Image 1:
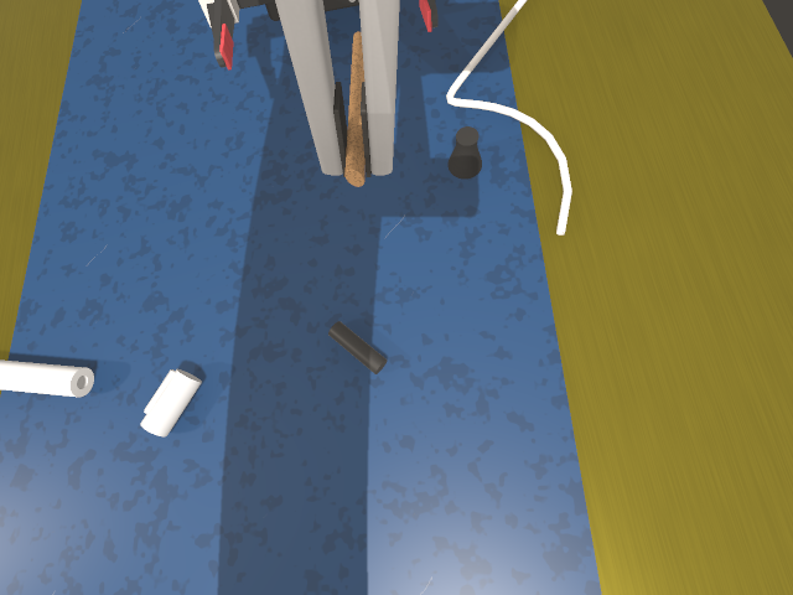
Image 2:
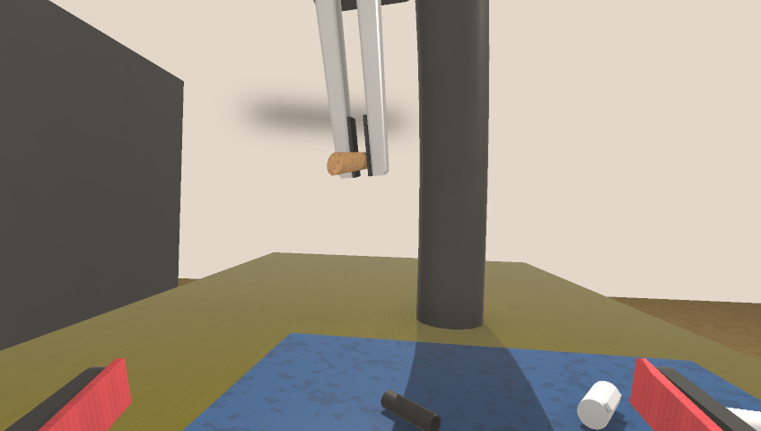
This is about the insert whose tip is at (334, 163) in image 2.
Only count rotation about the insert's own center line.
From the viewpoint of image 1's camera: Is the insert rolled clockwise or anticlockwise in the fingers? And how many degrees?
anticlockwise, 20°

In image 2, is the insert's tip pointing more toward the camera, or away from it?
toward

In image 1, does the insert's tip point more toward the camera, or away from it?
away

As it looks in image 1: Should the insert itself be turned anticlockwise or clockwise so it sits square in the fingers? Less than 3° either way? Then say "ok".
clockwise
